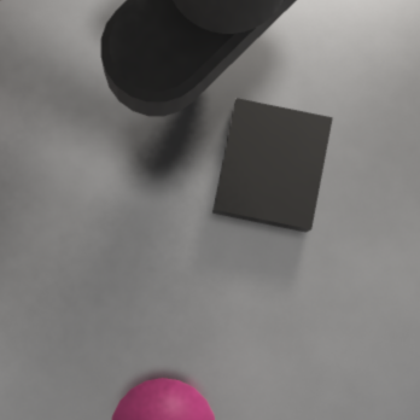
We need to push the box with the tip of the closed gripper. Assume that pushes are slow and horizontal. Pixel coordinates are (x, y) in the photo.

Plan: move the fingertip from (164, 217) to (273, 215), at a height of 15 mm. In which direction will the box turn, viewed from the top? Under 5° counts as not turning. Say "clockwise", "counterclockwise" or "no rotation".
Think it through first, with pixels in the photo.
In the photo, it goes mostly right.
The center of mass is at (271, 165).
The push's line passes below the center of mass.
Pushing right, below the center of mass, turns it counterclockwise.
Answer: counterclockwise
